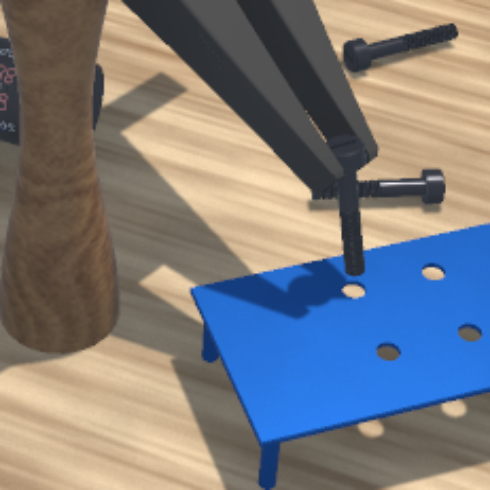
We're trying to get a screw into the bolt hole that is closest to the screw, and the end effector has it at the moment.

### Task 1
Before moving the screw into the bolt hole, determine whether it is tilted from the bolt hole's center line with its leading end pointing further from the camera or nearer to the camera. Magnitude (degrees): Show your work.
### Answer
If it were straight, the screw would be seen about 45° from end-on
It's seen about 56° from end-on
Its top leans 56 - 45 = 11° further from the camera, so its leading end points nearer to the camera
=> 11 degrees nearer
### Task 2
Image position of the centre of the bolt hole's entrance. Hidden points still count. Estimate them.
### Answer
(354, 289)
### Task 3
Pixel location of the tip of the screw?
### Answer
(355, 271)
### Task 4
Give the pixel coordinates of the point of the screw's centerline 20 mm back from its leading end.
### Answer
(349, 211)
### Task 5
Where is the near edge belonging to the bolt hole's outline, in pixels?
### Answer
(353, 297)
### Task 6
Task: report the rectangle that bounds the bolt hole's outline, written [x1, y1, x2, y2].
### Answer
[342, 280, 366, 297]
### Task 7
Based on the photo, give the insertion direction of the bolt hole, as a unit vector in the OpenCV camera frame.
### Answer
[-0.03, 0.74, 0.67]
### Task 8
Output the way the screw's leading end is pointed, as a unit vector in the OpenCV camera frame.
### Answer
[0.12, 0.86, 0.50]
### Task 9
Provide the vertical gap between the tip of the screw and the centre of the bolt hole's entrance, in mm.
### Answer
6.8
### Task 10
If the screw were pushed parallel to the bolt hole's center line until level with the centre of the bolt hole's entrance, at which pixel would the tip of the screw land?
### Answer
(352, 287)
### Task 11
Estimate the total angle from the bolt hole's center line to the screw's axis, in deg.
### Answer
15
